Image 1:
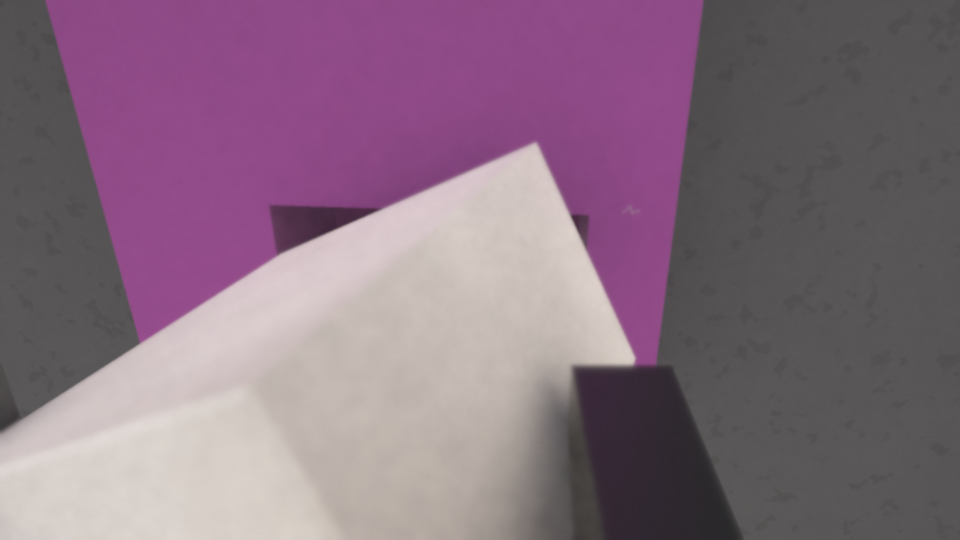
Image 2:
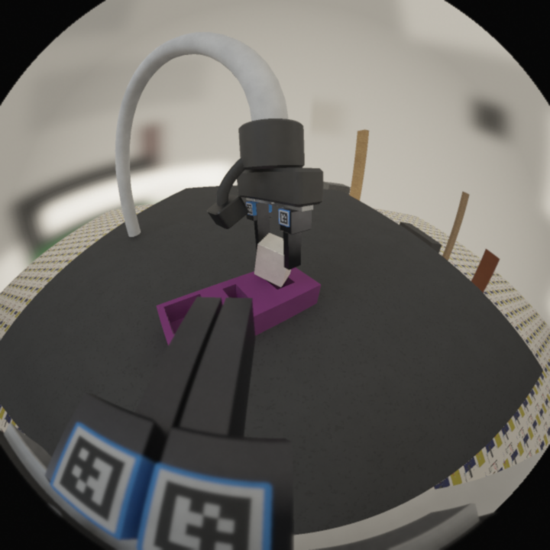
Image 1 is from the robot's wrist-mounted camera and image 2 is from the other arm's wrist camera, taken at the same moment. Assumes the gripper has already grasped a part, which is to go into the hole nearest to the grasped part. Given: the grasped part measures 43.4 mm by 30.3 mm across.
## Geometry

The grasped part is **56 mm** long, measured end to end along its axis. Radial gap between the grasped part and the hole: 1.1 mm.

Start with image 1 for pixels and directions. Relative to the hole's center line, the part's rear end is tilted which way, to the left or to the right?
left

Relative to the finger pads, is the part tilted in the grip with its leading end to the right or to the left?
right

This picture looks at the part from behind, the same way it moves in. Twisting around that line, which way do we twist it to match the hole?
Clockwise.

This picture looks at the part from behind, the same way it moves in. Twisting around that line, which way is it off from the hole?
Counterclockwise.

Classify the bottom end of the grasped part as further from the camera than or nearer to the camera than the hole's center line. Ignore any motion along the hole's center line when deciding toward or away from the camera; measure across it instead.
nearer

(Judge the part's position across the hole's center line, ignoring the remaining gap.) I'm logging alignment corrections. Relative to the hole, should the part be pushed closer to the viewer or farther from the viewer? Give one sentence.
It should be pushed farther from the viewer.

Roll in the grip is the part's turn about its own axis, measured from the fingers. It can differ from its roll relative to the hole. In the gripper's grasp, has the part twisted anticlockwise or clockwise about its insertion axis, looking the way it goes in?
Anticlockwise

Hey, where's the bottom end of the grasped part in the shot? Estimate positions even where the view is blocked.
(447, 300)

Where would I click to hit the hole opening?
(430, 308)

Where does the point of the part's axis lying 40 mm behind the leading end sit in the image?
(278, 485)

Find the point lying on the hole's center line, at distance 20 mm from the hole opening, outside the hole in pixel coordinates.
(405, 389)

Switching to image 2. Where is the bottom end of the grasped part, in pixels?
(272, 274)

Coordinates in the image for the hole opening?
(276, 278)

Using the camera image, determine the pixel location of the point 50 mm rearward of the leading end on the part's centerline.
(277, 248)

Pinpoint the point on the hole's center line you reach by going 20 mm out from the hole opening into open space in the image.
(277, 266)

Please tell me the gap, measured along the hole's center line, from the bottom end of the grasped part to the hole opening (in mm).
7.2 mm

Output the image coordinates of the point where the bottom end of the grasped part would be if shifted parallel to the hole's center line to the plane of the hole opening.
(272, 278)

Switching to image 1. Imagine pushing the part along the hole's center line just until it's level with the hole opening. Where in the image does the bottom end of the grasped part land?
(454, 275)
